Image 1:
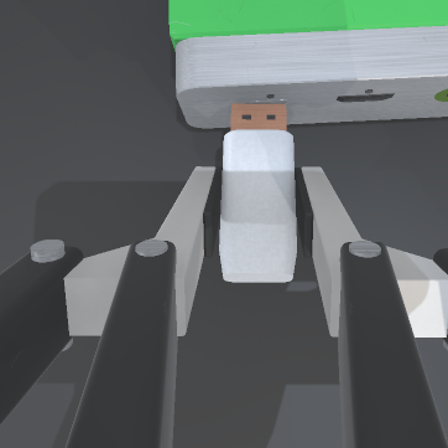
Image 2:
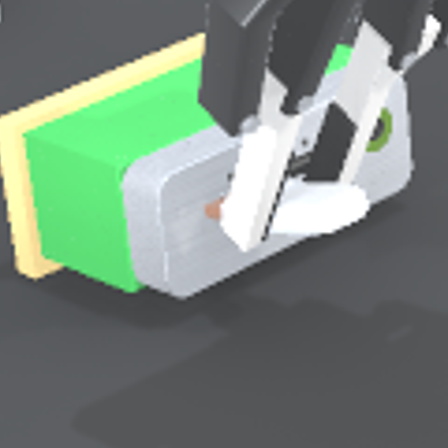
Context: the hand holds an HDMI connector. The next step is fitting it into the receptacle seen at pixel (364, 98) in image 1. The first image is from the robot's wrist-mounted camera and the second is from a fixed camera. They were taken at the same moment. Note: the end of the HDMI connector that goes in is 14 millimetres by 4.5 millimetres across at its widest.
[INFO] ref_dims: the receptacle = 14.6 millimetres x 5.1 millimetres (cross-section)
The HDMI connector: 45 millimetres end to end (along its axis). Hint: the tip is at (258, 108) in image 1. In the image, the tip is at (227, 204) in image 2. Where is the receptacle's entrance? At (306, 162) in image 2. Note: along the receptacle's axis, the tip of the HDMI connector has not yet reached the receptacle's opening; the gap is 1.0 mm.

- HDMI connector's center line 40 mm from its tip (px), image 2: (329, 209)
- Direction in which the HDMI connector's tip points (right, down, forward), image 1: [0.01, -0.87, 0.49]
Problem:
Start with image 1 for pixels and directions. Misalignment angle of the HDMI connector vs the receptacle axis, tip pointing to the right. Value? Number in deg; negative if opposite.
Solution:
1
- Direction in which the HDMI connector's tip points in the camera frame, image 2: [-0.64, -0.06, 0.77]
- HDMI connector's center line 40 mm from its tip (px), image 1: (258, 257)
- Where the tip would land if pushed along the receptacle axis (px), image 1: (258, 104)
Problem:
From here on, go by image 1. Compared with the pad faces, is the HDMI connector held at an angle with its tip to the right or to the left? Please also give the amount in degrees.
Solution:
0°
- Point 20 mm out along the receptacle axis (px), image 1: (372, 173)
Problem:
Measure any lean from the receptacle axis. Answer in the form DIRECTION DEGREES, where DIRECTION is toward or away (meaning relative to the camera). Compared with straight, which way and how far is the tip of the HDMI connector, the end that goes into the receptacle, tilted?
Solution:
away 15
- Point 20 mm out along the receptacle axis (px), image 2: (363, 181)
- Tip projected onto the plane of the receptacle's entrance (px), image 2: (224, 203)
